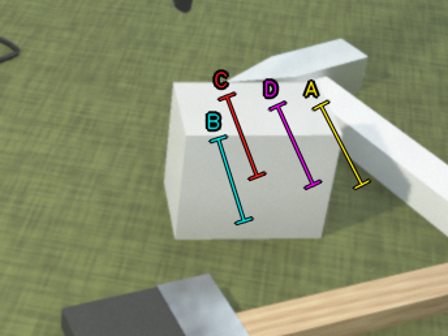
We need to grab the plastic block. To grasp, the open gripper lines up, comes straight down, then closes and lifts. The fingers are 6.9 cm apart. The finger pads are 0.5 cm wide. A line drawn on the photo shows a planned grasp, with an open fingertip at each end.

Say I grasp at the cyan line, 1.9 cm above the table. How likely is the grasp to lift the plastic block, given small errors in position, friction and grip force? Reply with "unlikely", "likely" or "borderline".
likely
